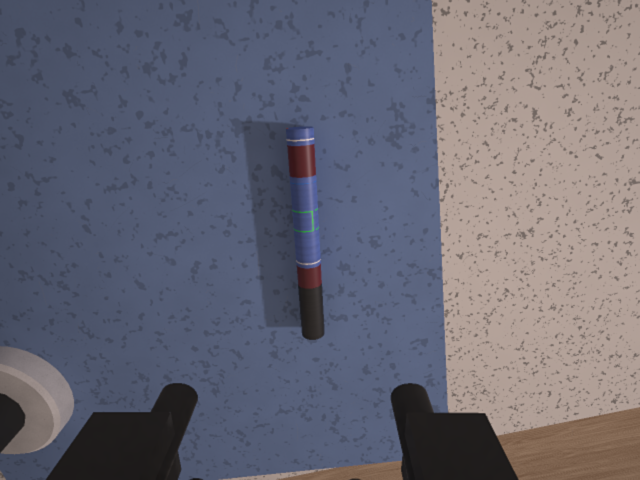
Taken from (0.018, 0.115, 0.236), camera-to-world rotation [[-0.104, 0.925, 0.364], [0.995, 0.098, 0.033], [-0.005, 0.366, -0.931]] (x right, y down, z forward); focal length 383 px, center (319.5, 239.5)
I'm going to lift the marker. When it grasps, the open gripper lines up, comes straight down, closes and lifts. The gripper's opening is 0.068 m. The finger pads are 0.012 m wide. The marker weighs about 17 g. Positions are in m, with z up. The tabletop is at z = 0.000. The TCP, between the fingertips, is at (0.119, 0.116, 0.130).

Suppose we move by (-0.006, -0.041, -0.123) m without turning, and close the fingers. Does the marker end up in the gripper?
No

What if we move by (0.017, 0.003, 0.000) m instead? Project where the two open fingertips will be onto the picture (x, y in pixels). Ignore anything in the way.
(206, 431) and (389, 432)

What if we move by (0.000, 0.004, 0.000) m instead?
(208, 396) and (400, 396)

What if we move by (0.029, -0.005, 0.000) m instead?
(185, 454) and (363, 454)
